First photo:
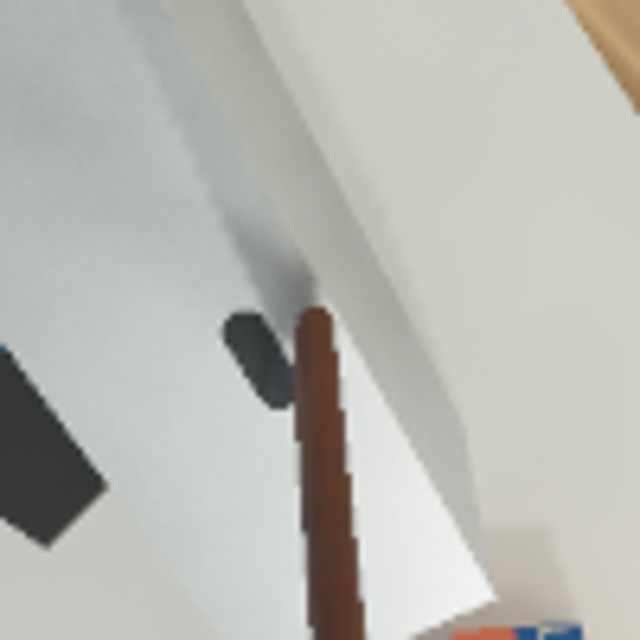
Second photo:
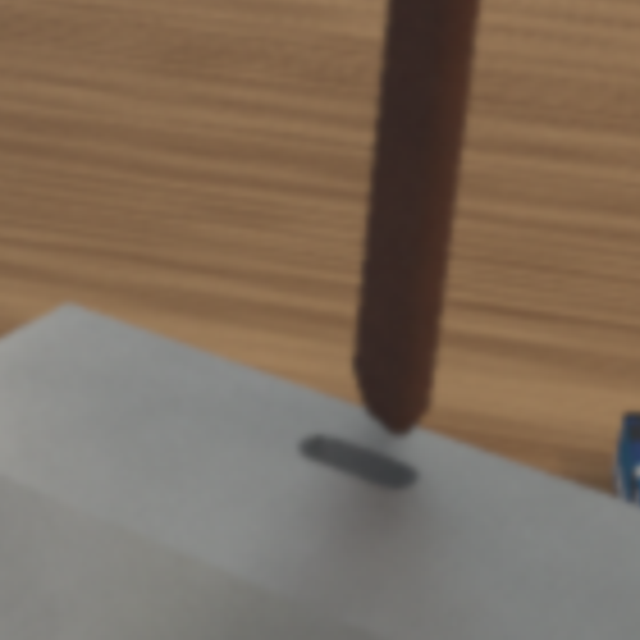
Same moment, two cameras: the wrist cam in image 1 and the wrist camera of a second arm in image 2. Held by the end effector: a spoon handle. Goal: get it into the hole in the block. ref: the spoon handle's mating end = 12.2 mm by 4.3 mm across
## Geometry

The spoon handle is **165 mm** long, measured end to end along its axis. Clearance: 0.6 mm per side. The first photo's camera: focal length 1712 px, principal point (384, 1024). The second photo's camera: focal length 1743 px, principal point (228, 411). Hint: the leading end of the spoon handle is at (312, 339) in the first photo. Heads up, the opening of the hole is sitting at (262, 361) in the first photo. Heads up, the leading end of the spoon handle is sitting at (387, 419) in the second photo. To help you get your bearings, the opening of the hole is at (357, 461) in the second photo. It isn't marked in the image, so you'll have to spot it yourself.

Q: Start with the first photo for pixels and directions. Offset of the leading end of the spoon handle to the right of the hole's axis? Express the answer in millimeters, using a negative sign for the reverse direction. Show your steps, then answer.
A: Leading end at (312, 339), hole at (262, 361)
Gap along the axis ≈ 1.7 mm
Pushed straight in, it lands at (311, 331)
Its miss has a component of 50.4 px right
Scale that way ≈ 8.74 px/mm
Offset = 50.4 / 8.74 = 5.8 mm
Final answer: 5.8
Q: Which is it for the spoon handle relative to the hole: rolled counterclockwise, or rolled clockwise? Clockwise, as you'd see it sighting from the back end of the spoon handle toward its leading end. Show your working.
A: Across its leading end, its midline runs from (300, 338) to (323, 339)
Matched to the hole, that would run from (302, 344) to (322, 334)
So it's rolled about 32° clockwise
Final answer: Clockwise
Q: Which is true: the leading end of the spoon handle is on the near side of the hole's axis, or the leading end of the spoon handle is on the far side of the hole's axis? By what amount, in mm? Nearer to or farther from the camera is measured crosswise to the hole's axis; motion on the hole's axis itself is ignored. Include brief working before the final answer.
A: The first photo: leading end at (312, 339), hole at (262, 361)
The second photo: leading end at (387, 419), hole at (357, 461)
Let g be the gap along the axis, d the offset away from the first photo's camera, and s the offset to the right in the first photo
s ≈ 5.8 mm
In the first photo it looks -2.1 mm out along the axis: 0.5 g + 0.87 d - 0.02 s = -2.1
In the second photo it looks 4.6 mm out along the axis: 0.86 g - 0.4 d + 0.3 s = 4.6
Solving: g = 1.8 mm, d = -3.3 mm
Final answer: Near side, 3.3 mm
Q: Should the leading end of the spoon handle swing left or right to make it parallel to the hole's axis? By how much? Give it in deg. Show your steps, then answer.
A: Leading end at (312, 339)
30 mm back along its center line: (325, 493)
If it were straight, that would be at (325, 493)
The difference has a component of 0.0 px left
At about 9.8 px/mm, that's 0.0 / 9.8 = 0.0 mm
Its back end leans asin(0.0 / 30) = 0° that way
Final answer: 0°
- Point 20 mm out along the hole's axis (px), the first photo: (267, 459)
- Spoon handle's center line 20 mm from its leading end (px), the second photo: (406, 241)
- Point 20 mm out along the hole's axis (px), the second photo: (375, 281)
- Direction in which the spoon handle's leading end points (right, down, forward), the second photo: [-0.05, 0.87, 0.49]
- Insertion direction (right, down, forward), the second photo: [-0.05, 0.87, 0.49]
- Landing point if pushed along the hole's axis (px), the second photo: (385, 434)
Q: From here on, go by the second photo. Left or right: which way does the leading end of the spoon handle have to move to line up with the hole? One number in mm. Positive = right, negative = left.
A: -2.6
